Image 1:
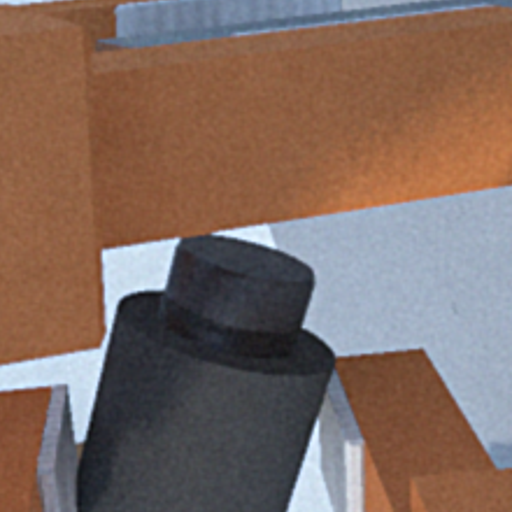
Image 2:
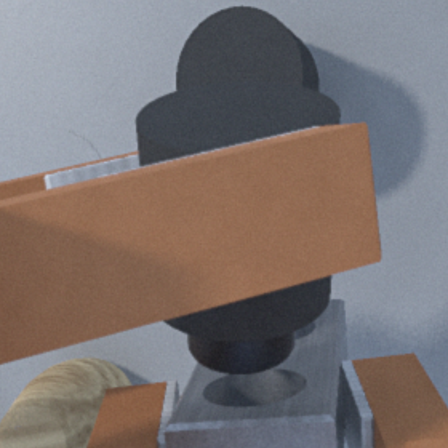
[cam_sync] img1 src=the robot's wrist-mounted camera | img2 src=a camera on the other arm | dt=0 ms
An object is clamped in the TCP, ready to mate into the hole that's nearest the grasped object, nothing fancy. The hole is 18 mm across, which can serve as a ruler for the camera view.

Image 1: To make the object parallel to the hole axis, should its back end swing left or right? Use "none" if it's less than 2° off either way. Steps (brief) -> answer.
Tip at (247, 256)
30 mm back along its center line: (185, 477)
If it were straight, that would be at (244, 481)
The difference has a component of 59.1 px left
At about 7.65 px/mm, that's 59.1 / 7.65 = 7.7 mm
Its back end leans asin(7.7 / 30) = 15° that way, so its tip points right
Final answer: right
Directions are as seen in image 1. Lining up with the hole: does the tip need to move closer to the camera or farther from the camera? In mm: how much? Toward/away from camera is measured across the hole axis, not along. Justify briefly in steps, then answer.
Image 1: tip at (247, 256), hole at (268, 180)
Image 2: tip at (241, 346), hole at (254, 386)
Let g be the gap along the axis, d the offset away from image 1's camera, and s the offset to the right in image 1
s ≈ -2.3 mm
In image 1 it looks 8.8 mm out along the axis: 0.98 g - 0.22 d = 8.8
In image 2 it looks -1.4 mm across the axis (right is positive): 0.9 d - 0.43 s = -1.4
Solving: g = 8.4 mm, d = -2.7 mm
Final answer: 2.7 mm farther
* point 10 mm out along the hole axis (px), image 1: (266, 262)
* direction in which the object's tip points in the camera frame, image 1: [0.21, -0.86, -0.46]
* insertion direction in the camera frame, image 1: [-0.05, -0.88, -0.47]
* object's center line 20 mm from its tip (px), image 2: (239, 230)
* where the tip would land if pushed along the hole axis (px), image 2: (246, 394)
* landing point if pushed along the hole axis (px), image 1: (248, 185)
